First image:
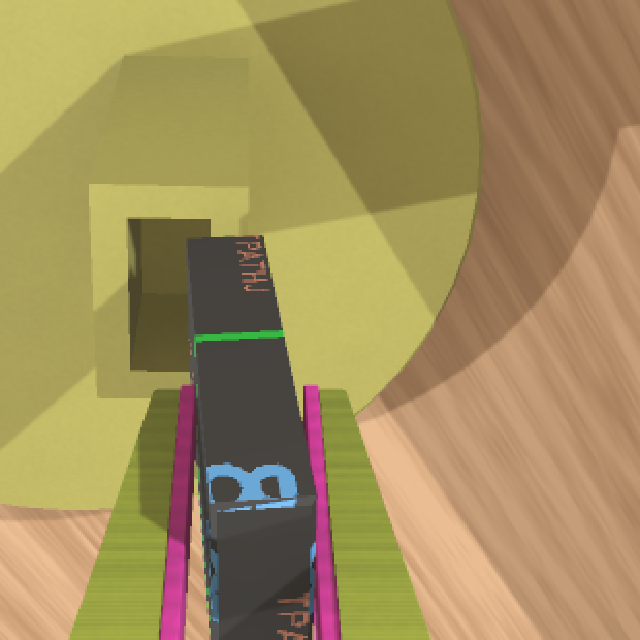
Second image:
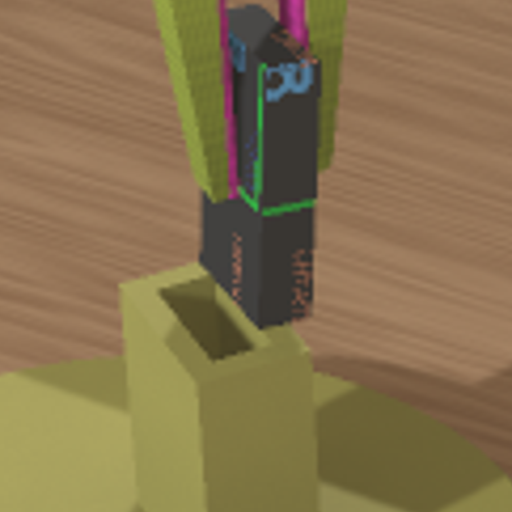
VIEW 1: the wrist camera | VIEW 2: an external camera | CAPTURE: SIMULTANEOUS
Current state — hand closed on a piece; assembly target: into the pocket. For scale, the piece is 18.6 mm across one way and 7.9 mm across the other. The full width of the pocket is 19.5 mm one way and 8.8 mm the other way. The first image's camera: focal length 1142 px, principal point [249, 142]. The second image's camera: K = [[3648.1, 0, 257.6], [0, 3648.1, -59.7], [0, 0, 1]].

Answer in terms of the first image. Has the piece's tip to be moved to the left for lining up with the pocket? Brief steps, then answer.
Leading end at [225, 310], pocket at [169, 297]
Gap along the axis ≈ 2.0 mm
Pushed straight in, it lands at [225, 300]
Its miss has a component of 56.5 px to the right
Scale that way ≈ 9.29 px/mm
Offset = 56.5 / 9.29 = 6.1 mm
Answer: yes

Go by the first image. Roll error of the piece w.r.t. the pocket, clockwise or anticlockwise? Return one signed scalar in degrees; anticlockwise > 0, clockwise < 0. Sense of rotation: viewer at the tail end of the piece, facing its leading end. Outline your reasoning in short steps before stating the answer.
Across its leading end, its midline runs from [192, 312] to [257, 309]
Matched to the pocket, that would run from [192, 311] to [257, 309]
So it's rolled about 1° anticlockwise
Answer: 1

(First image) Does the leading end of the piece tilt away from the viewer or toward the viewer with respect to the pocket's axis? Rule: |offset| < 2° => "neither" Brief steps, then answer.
If it were straight, the piece would be seen about 34° from end-on
It's seen about 34° from end-on
Its tail end leans 34 - 34 = 0°
Answer: neither
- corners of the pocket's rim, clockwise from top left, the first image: [126, 217], [211, 219], [209, 372], [130, 370]
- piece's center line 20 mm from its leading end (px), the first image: [242, 434]
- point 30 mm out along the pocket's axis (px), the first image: [146, 495]
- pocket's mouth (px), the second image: [213, 316]
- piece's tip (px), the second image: [254, 293]
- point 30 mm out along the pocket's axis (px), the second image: [199, 124]
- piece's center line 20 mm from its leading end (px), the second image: [259, 162]
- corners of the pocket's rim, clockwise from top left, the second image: [155, 290], [214, 273], [272, 344], [212, 361]
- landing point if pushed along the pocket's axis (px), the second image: [255, 305]

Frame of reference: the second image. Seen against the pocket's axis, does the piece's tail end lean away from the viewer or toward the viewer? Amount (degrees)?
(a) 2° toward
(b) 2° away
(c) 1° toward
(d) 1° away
b

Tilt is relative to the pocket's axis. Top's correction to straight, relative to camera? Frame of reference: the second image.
2° toward the camera.

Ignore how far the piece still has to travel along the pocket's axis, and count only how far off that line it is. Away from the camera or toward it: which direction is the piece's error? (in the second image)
Away from the camera.

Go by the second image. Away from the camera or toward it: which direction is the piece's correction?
Toward the camera.
